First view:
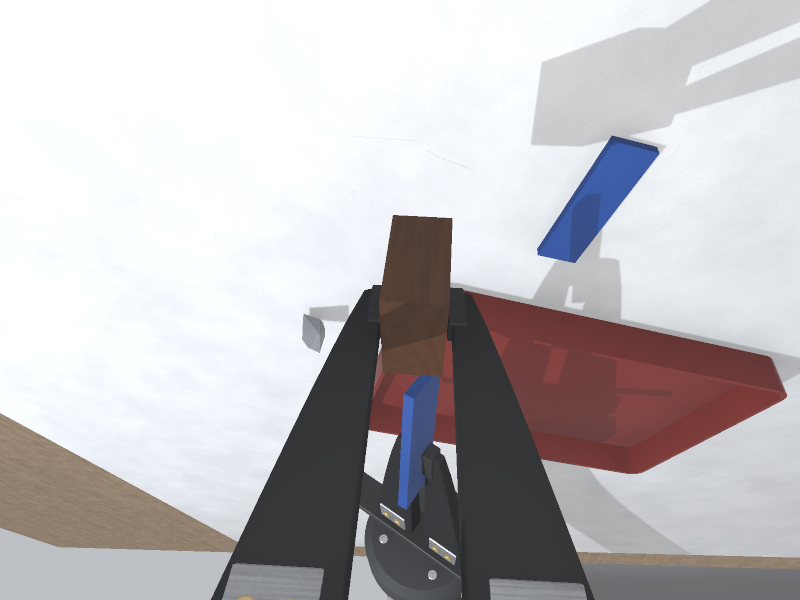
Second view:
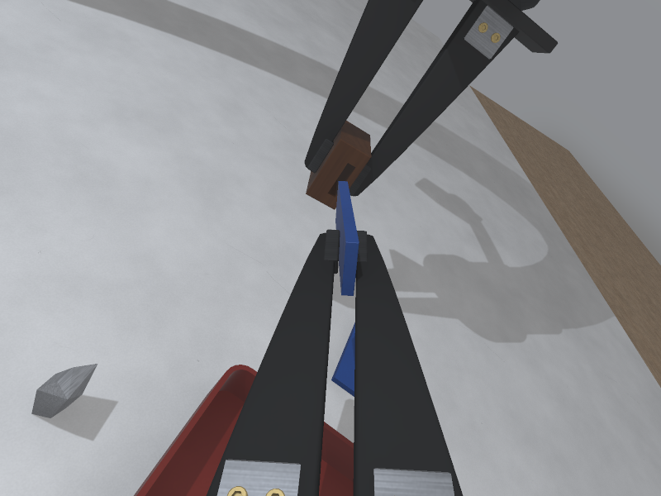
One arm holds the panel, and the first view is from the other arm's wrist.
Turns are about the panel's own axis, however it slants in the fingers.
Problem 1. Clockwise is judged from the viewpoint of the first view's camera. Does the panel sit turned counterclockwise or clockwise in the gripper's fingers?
counterclockwise
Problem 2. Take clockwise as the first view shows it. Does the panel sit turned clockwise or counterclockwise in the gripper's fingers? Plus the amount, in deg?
2 deg counterclockwise
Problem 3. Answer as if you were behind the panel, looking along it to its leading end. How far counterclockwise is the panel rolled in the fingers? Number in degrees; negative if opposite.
-2
